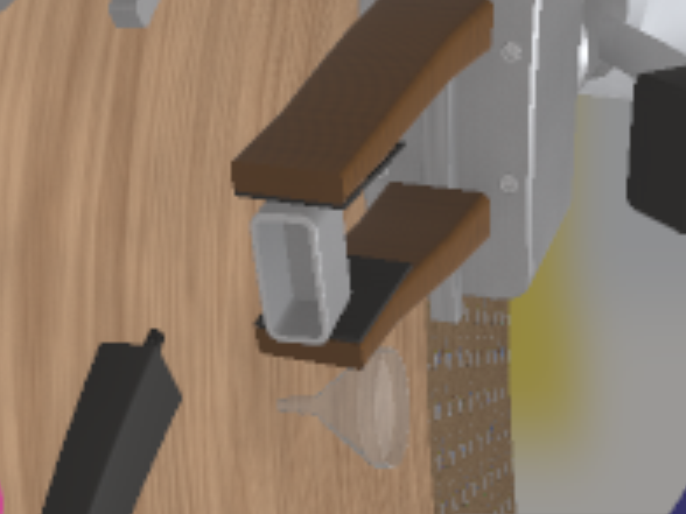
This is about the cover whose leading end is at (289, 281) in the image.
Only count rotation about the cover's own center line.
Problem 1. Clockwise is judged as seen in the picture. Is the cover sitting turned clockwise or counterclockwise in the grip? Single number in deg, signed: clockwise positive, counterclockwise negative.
0
